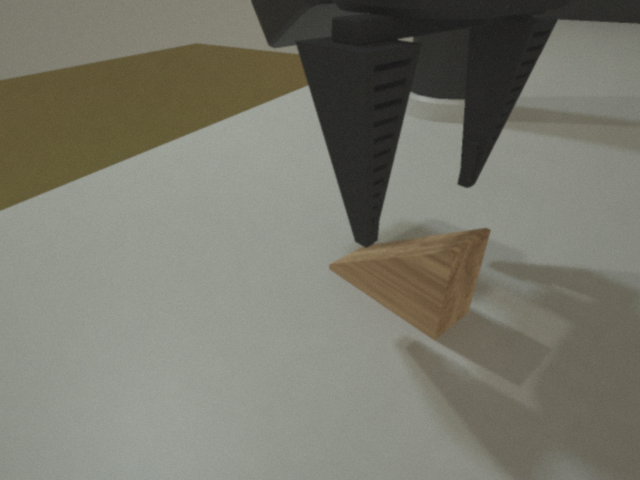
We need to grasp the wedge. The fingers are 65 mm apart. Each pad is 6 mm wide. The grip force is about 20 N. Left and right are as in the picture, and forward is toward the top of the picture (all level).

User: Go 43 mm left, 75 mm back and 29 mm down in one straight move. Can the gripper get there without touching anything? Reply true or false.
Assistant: false
